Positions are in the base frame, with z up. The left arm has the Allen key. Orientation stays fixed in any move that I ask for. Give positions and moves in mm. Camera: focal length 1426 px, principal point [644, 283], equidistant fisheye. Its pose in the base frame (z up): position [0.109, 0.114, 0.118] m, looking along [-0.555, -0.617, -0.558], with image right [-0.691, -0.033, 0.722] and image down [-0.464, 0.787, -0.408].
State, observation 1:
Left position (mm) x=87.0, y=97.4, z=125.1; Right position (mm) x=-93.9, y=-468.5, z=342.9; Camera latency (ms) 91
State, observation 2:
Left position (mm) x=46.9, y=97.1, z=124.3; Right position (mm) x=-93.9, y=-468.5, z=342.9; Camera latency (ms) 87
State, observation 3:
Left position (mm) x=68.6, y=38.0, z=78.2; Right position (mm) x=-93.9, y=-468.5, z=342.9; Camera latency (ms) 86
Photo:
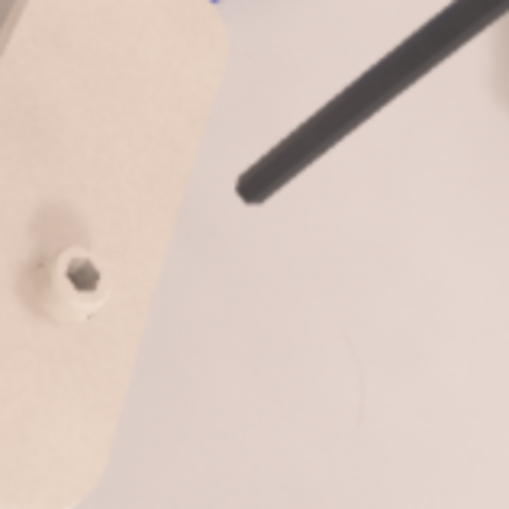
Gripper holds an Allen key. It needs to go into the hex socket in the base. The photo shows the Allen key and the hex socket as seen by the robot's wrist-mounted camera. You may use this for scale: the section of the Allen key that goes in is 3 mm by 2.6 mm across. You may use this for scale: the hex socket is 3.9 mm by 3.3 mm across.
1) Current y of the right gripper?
-468.5 mm
